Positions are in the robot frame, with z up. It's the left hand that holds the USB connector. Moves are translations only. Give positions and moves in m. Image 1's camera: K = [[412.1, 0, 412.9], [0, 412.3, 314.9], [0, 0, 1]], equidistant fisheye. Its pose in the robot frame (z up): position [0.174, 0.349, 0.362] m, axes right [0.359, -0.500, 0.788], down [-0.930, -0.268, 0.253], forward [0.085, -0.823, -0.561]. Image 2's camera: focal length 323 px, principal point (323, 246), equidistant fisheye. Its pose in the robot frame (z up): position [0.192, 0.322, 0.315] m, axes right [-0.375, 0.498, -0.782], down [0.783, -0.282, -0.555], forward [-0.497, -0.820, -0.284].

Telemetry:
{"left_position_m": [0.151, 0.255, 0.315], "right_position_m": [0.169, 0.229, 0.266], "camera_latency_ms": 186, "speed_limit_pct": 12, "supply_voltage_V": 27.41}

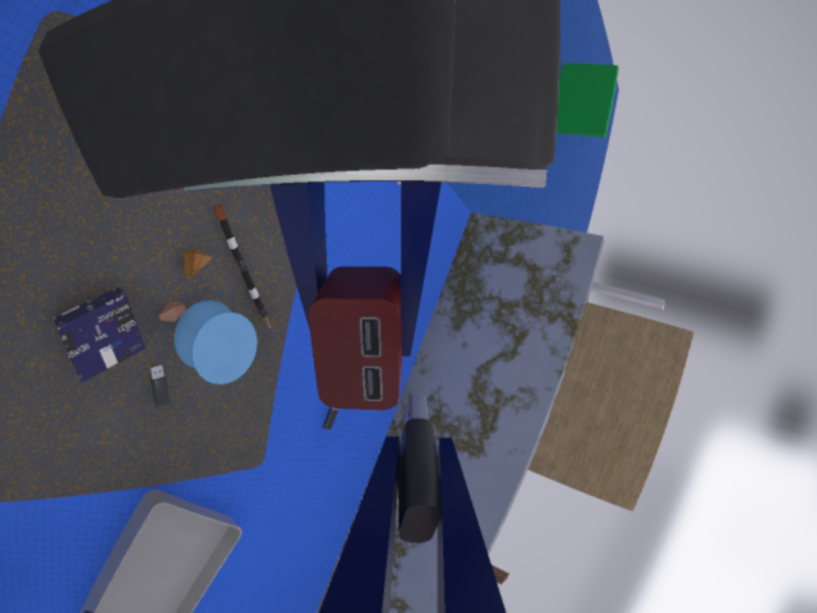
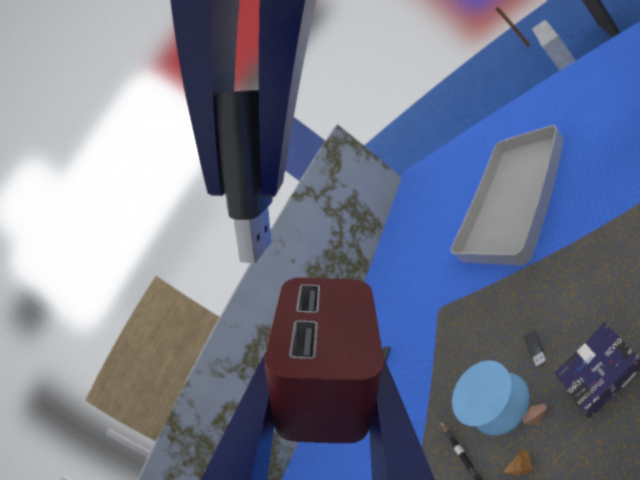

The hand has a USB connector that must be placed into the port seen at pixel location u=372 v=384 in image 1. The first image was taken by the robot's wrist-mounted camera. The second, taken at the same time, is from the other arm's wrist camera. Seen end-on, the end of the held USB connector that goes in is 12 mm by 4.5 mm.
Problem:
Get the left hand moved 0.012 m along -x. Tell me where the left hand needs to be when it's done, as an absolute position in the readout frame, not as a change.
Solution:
[0.139, 0.255, 0.315]

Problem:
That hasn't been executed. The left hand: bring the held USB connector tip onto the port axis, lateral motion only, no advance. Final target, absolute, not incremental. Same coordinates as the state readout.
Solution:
[0.145, 0.261, 0.304]

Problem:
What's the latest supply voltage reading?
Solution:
27.41 V
